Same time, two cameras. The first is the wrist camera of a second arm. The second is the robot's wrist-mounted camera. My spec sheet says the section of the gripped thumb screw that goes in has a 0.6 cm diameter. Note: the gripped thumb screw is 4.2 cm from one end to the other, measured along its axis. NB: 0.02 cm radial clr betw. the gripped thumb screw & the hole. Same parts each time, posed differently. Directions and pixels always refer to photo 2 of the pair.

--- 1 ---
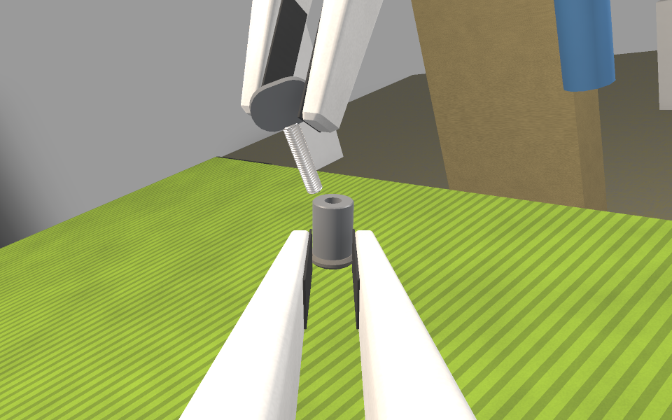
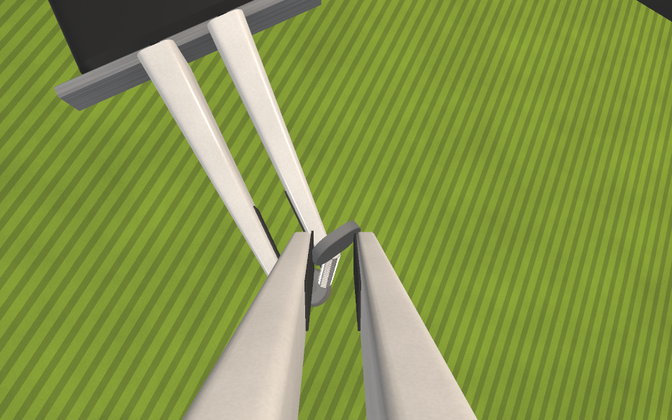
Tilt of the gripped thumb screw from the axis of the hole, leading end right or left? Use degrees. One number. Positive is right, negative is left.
-8

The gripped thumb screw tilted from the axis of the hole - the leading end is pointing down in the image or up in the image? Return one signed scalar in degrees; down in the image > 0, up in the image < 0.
22

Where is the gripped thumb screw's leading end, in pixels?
(324, 281)

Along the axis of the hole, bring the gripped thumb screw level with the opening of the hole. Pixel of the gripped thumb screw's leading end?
(324, 281)

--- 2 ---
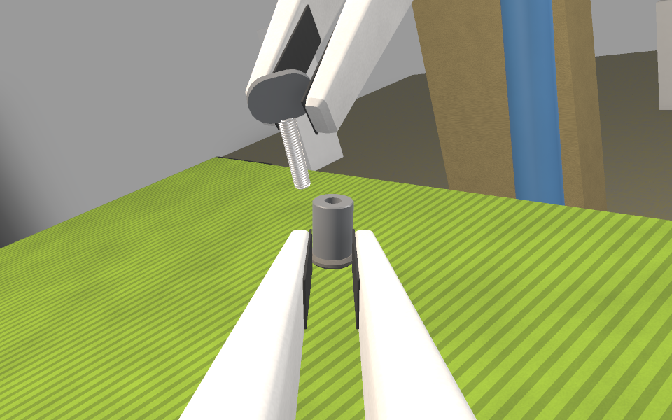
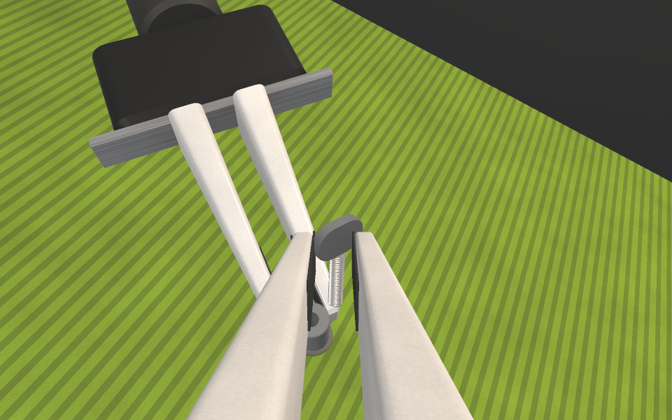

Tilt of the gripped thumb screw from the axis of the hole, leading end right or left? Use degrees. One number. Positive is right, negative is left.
-2

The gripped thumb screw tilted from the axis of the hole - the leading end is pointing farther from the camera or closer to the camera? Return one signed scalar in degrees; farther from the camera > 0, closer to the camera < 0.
-21

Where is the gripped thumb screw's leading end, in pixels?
(335, 302)

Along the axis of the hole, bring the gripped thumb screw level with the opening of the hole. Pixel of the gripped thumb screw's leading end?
(334, 307)

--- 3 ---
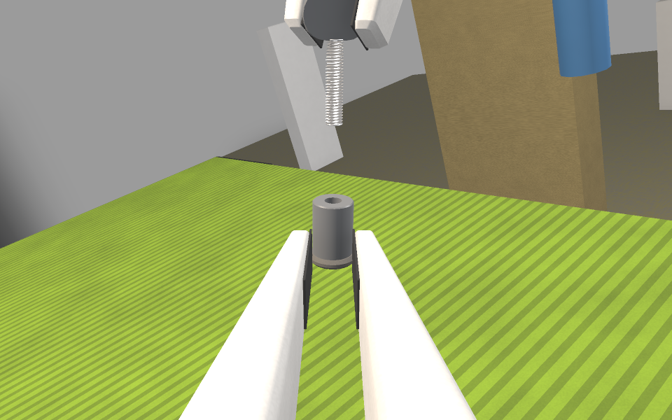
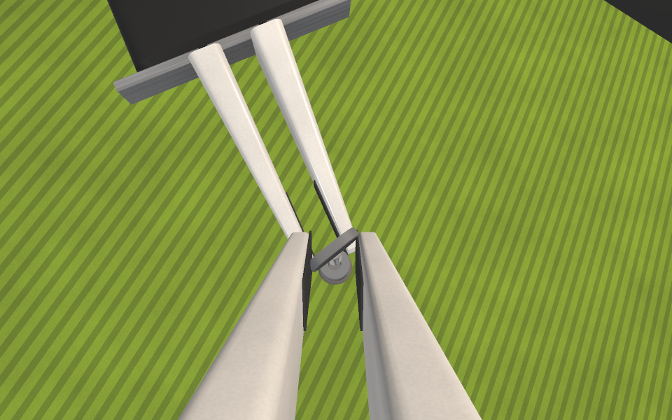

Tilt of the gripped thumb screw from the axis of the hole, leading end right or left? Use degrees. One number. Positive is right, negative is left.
0

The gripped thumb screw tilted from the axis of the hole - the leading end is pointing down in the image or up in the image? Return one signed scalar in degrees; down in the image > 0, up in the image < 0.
0

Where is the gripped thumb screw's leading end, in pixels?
(334, 258)

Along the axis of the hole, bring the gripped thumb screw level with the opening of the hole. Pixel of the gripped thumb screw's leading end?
(334, 263)

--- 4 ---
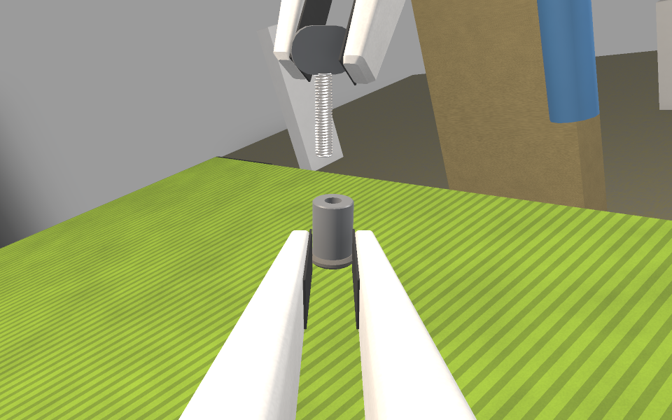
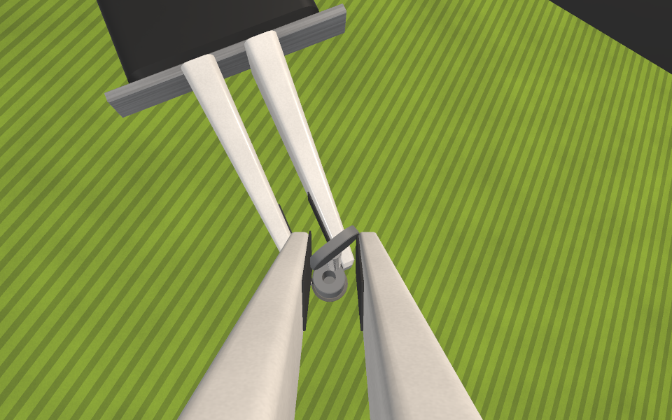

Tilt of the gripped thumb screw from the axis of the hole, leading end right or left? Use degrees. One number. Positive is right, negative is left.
-1

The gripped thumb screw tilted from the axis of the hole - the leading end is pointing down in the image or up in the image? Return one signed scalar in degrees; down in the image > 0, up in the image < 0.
0

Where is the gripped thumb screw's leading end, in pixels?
(333, 264)

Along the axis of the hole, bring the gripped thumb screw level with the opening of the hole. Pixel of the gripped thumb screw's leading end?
(333, 270)
